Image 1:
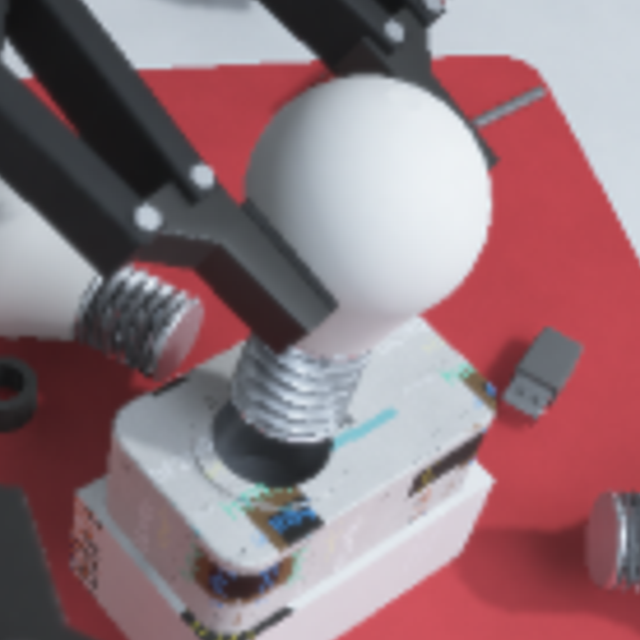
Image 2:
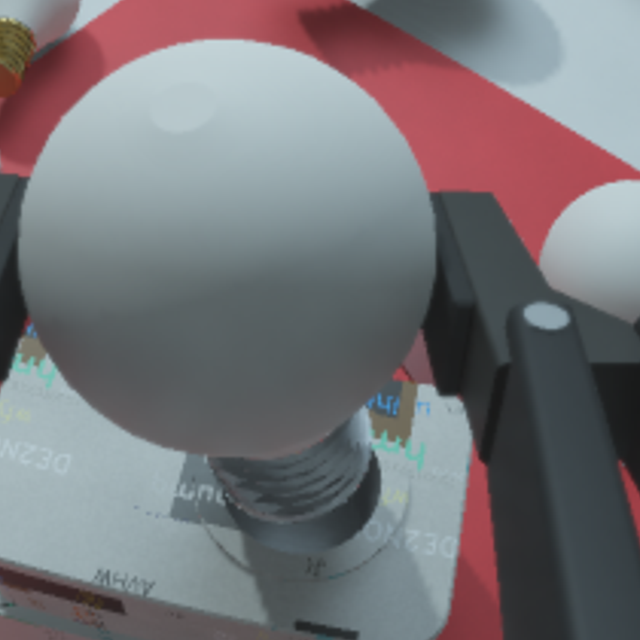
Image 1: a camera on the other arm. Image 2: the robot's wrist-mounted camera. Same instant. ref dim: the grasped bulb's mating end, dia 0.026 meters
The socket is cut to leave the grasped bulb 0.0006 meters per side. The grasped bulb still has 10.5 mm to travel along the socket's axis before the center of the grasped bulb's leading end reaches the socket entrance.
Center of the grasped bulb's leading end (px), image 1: (285, 402)
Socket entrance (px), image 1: (272, 437)
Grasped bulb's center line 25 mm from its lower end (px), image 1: (320, 317)
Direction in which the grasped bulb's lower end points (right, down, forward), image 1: [-0.14, 0.68, 0.71]
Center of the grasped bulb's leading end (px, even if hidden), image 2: (291, 452)
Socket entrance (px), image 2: (301, 477)
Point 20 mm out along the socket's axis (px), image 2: (311, 427)
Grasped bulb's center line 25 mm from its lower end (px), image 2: (267, 377)
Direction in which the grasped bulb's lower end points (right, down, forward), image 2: [0.14, 0.66, 0.74]
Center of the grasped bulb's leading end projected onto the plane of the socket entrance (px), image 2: (287, 477)
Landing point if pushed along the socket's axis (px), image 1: (278, 431)
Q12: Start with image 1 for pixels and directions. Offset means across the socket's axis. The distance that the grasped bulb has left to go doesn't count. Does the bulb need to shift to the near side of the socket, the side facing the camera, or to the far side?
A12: near
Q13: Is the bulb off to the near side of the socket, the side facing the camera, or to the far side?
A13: far
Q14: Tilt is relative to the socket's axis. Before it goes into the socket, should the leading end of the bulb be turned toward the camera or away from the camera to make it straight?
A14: away
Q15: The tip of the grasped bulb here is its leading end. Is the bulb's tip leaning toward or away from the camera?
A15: It's leaning toward the camera.
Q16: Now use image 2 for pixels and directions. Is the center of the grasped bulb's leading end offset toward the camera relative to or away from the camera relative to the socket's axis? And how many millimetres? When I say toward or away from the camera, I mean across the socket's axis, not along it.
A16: Toward, 0.4 mm
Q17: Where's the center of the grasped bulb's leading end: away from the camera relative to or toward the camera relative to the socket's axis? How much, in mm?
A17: Toward, 0.4 mm
